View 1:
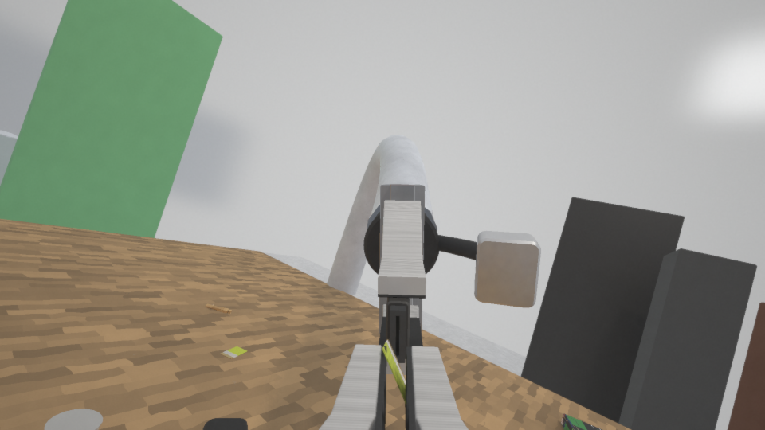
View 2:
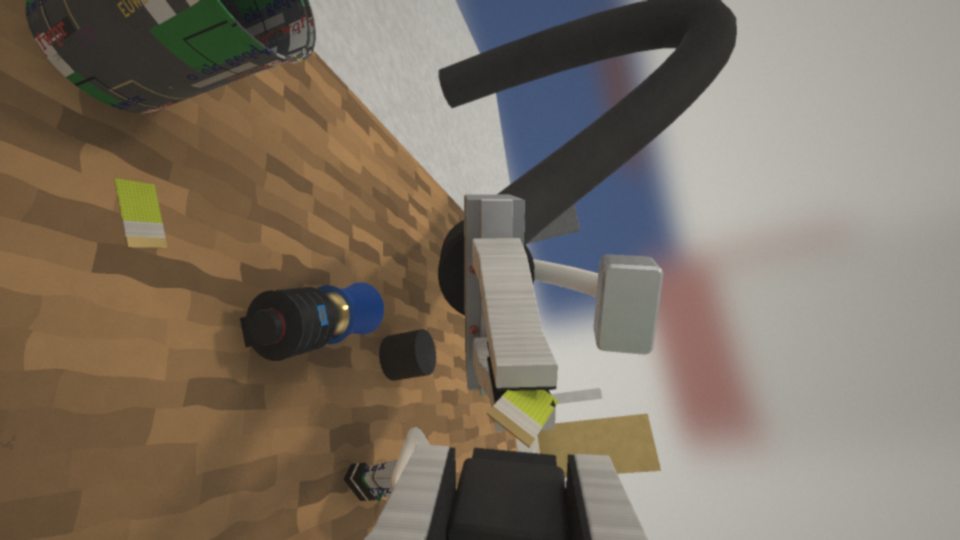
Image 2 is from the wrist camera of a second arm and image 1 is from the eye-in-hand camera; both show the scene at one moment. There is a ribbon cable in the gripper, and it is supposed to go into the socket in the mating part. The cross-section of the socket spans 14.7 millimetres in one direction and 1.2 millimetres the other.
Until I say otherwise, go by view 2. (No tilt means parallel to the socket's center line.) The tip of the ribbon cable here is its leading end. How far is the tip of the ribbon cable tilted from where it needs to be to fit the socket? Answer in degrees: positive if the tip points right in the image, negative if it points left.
-19°
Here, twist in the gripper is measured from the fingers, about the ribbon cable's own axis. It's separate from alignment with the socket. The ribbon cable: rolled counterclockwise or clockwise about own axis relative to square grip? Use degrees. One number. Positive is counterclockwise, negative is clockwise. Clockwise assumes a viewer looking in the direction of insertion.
26
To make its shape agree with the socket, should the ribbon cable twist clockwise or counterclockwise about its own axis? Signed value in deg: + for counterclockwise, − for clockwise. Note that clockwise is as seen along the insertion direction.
-26
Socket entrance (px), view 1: (397, 336)
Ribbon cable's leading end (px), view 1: (396, 360)
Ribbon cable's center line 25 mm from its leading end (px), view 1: (394, 375)
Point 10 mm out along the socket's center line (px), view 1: (397, 349)
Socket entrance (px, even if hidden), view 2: (514, 461)
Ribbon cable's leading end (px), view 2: (507, 430)
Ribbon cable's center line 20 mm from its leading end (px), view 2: (533, 396)
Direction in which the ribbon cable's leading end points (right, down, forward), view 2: [-0.46, 0.18, -0.87]
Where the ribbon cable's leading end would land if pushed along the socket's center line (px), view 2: (503, 461)
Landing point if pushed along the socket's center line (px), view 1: (397, 343)
